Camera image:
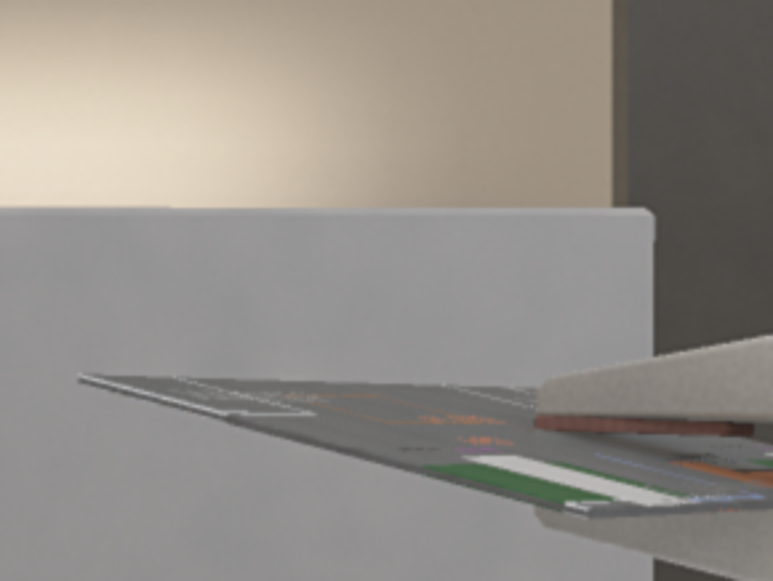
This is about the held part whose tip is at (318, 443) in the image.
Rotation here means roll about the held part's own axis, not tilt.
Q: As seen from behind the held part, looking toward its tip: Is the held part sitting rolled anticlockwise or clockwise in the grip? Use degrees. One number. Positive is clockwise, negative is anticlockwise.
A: -11

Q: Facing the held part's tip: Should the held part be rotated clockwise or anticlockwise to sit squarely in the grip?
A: Anticlockwise
